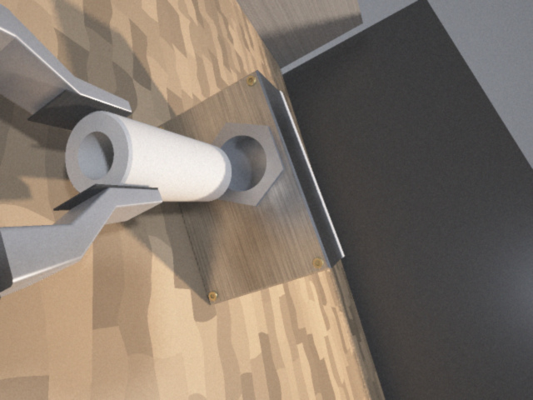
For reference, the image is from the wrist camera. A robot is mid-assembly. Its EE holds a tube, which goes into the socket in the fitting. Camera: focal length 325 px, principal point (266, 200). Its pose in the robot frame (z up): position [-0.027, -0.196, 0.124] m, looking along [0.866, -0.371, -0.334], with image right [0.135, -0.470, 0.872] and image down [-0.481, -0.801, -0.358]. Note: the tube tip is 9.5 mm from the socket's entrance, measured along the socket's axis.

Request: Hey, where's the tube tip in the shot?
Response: (206, 173)

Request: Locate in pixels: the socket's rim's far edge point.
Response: (216, 158)

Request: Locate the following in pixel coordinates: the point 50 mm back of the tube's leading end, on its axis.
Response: (146, 163)

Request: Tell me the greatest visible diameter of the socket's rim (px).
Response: 56 px

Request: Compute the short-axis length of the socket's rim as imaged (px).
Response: 50 px

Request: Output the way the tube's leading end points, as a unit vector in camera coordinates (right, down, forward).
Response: [0.36, 0.01, 0.93]

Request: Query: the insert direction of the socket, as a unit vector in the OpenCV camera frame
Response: [0.36, 0.01, 0.93]

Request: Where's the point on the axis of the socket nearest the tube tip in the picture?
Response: (233, 161)

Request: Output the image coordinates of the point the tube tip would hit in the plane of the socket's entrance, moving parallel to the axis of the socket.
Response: (214, 174)

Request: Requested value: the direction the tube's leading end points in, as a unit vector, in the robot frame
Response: [0.85, -0.52, 0.00]

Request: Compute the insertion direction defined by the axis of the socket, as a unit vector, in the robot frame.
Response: [0.85, -0.52, 0.00]

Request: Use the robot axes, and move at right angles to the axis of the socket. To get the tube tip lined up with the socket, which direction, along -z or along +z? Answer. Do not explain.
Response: +z

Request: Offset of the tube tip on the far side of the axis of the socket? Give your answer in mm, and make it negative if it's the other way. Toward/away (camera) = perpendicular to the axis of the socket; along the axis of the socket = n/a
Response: 16.0

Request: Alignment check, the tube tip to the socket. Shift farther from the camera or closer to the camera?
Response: closer

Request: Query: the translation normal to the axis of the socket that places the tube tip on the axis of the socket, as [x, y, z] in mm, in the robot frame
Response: [-0.3, -0.6, 18.7]
